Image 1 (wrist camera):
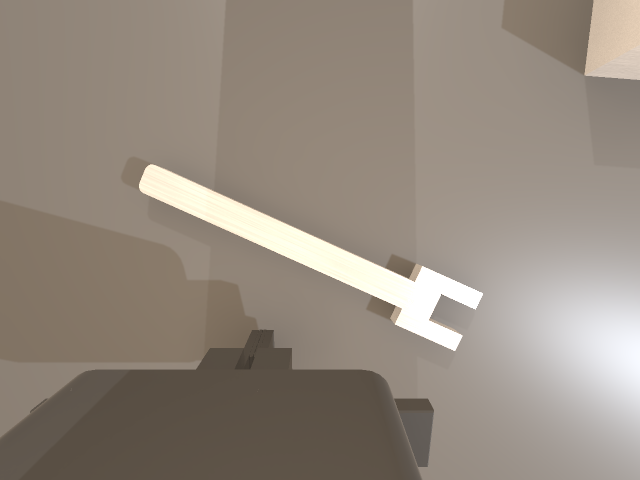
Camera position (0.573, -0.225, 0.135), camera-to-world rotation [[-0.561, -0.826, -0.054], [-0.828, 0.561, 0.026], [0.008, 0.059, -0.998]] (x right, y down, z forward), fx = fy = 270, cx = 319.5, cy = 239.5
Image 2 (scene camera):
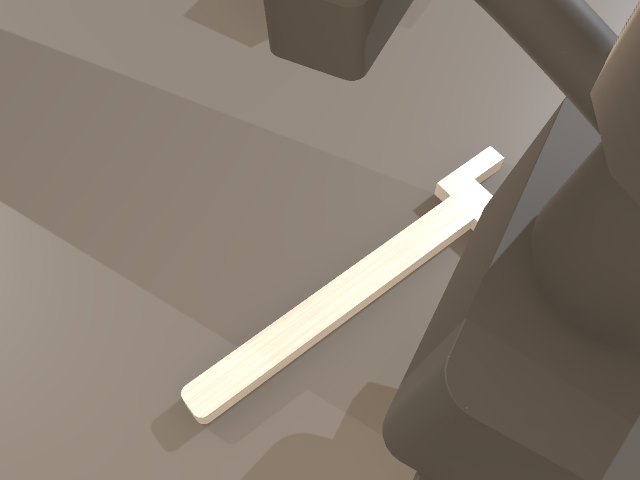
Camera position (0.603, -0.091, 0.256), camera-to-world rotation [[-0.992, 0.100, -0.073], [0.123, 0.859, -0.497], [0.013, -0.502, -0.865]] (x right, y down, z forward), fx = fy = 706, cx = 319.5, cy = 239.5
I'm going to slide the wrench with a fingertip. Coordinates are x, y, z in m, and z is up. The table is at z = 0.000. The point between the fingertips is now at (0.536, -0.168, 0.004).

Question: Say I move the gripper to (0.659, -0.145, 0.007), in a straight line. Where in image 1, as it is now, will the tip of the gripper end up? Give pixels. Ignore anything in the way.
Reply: (69, 167)

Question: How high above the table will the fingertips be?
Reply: 0.007 m

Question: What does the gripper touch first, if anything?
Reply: Nothing

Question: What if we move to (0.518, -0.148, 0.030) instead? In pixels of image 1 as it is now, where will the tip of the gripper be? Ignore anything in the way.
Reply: (236, 444)

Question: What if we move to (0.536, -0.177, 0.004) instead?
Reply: (278, 341)

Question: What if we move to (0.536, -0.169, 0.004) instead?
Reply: (265, 349)
